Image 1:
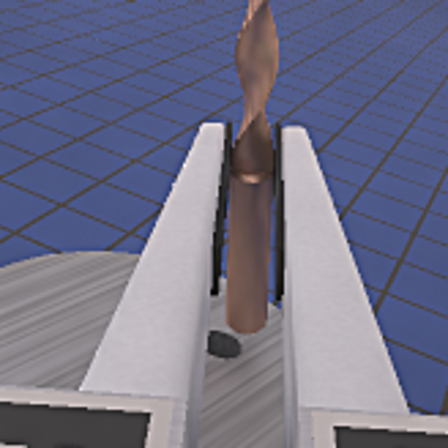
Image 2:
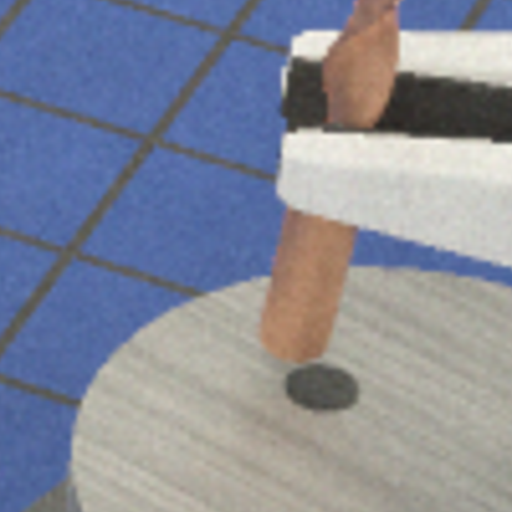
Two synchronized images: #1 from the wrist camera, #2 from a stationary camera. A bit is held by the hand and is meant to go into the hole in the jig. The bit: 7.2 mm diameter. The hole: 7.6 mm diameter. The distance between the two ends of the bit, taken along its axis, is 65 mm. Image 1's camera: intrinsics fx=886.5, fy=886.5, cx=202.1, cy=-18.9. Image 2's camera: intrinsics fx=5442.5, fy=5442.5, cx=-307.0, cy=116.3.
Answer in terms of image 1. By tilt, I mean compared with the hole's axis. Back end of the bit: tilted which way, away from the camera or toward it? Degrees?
Toward the camera, 5°
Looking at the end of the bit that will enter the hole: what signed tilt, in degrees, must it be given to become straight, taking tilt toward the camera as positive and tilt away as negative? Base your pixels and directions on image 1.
5°
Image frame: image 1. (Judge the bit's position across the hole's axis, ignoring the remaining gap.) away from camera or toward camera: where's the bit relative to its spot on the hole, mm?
away from camera, 3.6 mm
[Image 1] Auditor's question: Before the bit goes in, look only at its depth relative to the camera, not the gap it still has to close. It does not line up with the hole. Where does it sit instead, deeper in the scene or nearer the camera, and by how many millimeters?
Deeper in the scene, 3.6 mm
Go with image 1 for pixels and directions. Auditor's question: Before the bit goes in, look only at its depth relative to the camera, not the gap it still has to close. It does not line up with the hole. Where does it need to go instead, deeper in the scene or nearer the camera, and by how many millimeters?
Nearer the camera, 3.6 mm
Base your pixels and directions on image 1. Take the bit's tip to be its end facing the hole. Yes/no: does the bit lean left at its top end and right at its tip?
yes
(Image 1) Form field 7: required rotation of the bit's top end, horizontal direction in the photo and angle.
Right, 9°
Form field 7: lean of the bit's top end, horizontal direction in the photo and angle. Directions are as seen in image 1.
Left, 9°
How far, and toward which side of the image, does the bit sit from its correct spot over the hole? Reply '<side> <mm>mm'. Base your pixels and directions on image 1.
right 3.4mm
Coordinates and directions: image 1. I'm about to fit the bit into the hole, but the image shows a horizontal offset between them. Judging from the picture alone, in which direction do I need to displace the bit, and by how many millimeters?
Left, 3.4 mm.
